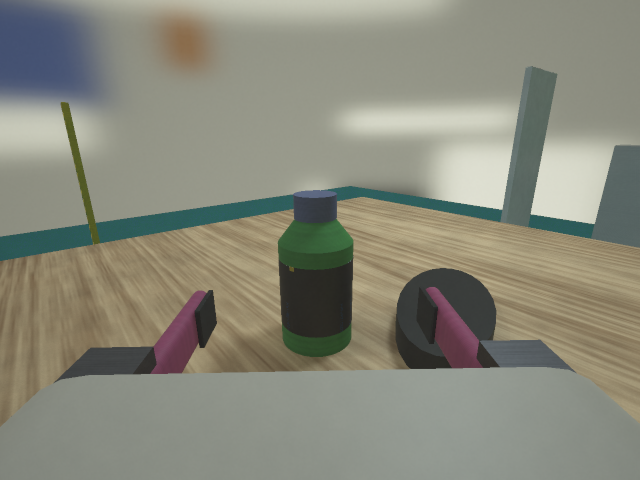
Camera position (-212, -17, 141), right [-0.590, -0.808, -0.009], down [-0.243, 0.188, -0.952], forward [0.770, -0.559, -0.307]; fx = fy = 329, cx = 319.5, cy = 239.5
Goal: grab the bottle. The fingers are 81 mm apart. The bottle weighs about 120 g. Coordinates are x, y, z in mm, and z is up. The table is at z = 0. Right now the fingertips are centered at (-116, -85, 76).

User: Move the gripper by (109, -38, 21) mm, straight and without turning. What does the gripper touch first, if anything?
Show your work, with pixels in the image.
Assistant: Path of the gripper's tip: (316, 305) to (269, 200)
Height above the table: 76 mm to 97 mm
After 93 mm, a finger hits the bottle at (339, 224).
Answer: The bottle
